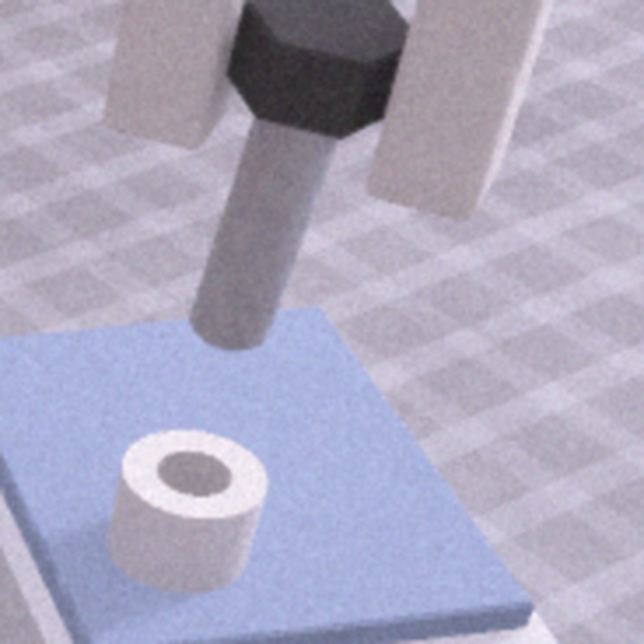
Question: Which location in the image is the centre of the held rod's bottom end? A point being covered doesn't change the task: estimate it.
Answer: [226, 333]
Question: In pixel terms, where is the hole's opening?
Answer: [194, 473]
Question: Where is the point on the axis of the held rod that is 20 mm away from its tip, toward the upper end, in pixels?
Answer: [272, 198]
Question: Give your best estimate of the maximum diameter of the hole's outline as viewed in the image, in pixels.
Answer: 77 px
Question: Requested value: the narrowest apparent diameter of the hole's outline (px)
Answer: 45 px
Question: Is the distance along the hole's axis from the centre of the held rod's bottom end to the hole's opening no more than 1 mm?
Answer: No
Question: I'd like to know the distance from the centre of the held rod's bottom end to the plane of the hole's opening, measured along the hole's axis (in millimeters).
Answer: 27 mm
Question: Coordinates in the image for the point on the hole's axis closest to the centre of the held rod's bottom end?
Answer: [234, 307]
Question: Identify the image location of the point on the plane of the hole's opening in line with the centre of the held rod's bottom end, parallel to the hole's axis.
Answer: [185, 500]
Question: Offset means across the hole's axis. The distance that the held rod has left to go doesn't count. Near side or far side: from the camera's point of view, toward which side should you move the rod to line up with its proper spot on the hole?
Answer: Far side
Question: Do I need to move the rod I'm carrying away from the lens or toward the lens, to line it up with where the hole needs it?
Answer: I need to move it away from the lens.
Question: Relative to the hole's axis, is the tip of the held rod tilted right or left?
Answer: Left
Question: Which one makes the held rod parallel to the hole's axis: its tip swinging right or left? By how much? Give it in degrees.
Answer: Right, 5°
